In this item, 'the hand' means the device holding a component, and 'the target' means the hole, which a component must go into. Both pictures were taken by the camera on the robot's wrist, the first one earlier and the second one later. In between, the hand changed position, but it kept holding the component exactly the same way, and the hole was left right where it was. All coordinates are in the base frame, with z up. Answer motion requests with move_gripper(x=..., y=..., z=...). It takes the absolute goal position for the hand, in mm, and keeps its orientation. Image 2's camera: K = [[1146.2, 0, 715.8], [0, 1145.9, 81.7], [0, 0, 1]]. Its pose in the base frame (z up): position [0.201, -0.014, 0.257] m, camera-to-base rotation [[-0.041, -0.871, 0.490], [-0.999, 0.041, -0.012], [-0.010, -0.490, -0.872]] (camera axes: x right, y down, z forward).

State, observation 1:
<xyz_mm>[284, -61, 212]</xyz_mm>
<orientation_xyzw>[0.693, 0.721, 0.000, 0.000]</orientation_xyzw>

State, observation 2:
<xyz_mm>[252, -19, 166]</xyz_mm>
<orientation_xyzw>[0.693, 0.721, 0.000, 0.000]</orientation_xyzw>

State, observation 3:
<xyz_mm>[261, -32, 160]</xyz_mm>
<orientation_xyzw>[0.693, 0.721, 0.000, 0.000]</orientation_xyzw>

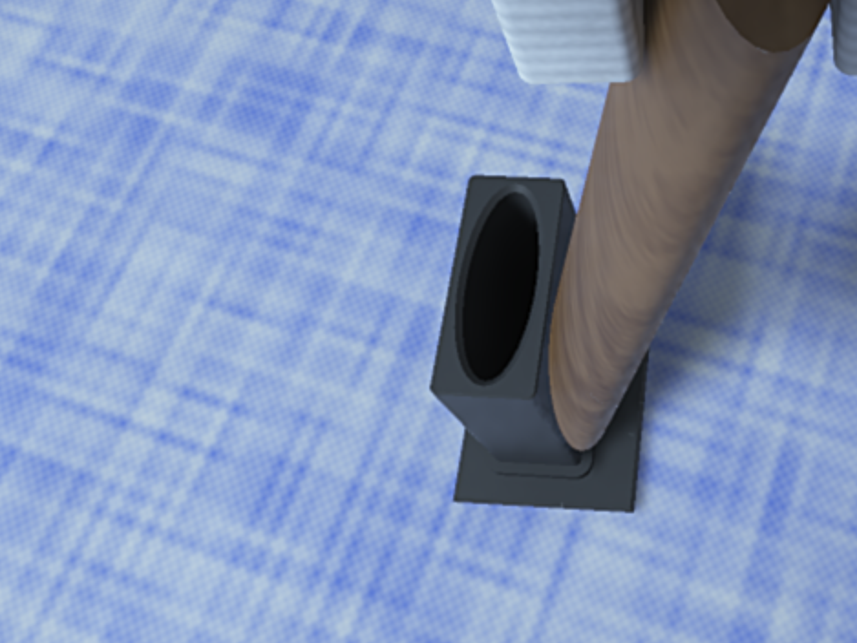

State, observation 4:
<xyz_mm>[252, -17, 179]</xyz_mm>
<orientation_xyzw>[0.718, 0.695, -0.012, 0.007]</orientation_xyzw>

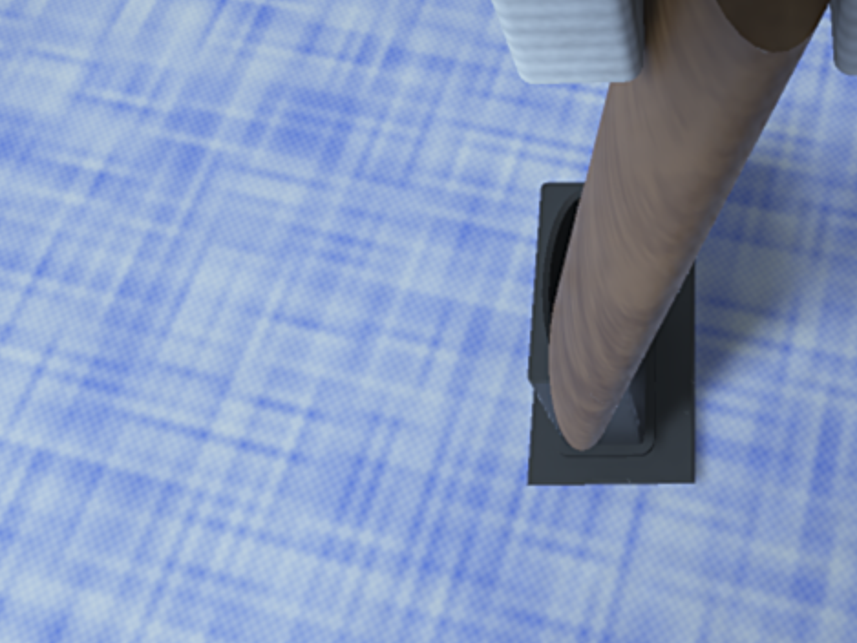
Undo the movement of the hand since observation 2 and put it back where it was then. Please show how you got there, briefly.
Now at [252, -17, 179]
Move by [0, -2, -13]
x: 252 + 0 = 252
y: -17 - 2 = -19
z: 179 - 13 = 166
So: move_gripper(x=252, y=-19, z=166)
